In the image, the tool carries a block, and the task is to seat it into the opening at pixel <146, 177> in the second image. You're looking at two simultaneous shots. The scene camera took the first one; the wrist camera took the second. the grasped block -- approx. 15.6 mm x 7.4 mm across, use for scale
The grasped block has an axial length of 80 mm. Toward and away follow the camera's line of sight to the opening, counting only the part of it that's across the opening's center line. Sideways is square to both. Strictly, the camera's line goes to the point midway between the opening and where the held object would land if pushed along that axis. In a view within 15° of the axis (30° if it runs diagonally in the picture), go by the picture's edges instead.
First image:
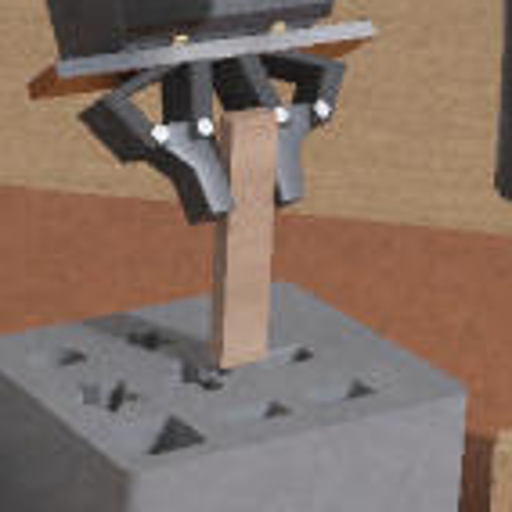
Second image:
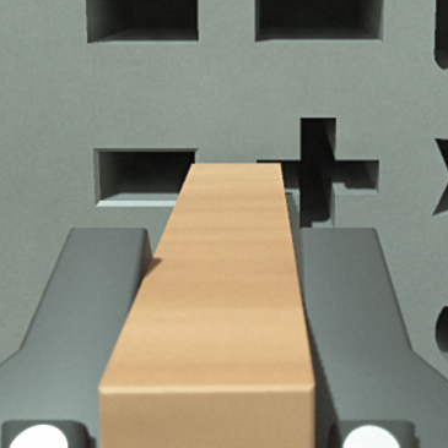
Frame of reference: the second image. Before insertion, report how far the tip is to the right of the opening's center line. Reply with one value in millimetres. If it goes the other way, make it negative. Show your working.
Tip at (236, 183), opening at (146, 177)
Gap along the axis ≈ 2.0 mm
Pushed straight in, it lands at (236, 180)
Its miss has a component of 84.8 px right
Scale that way ≈ 5.52 px/mm
Offset = 84.8 / 5.52 = 15.4 mm
Answer: 15.4
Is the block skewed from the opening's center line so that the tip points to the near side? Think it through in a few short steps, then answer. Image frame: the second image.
Tip at (236, 183)
50 mm back along its center line: (224, 286)
If it were straight, that would be at (214, 305)
The difference has a component of 20.7 px to the near side
At about 8.44 px/mm, that's 20.7 / 8.44 = 2.5 mm
Its rear end leans asin(2.5 / 50) = 3° that way, so its tip points to the far side
Answer: no
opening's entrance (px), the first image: (283, 356)
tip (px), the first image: (237, 359)
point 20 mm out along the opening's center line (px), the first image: (286, 296)
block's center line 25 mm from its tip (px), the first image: (240, 284)
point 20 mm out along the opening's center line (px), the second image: (124, 211)
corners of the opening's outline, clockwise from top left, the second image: (97, 152), (194, 152), (195, 202), (99, 202)
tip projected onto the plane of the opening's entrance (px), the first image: (237, 365)
